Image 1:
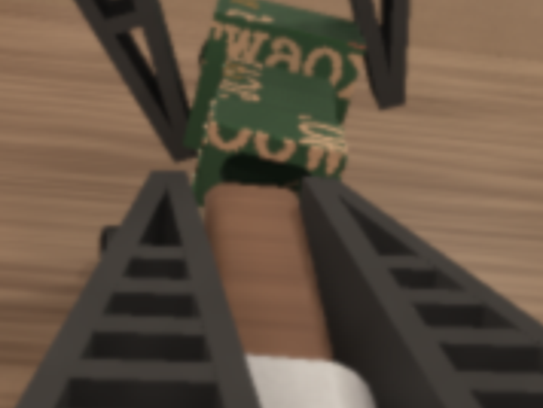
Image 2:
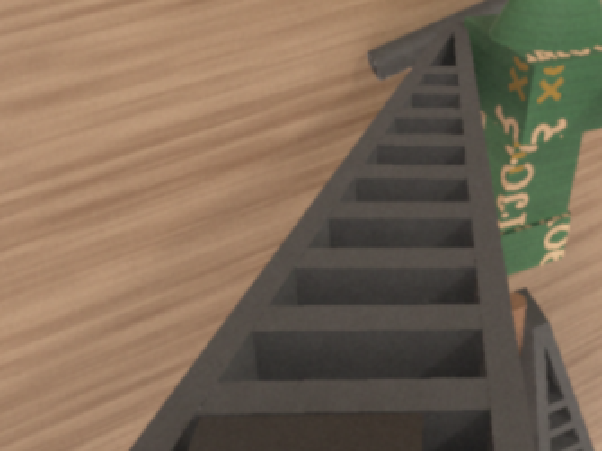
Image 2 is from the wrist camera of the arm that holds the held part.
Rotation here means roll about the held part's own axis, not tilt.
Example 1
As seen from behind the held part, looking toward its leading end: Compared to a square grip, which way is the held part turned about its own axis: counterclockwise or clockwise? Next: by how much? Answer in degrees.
28° counterclockwise
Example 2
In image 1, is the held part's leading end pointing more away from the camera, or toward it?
toward
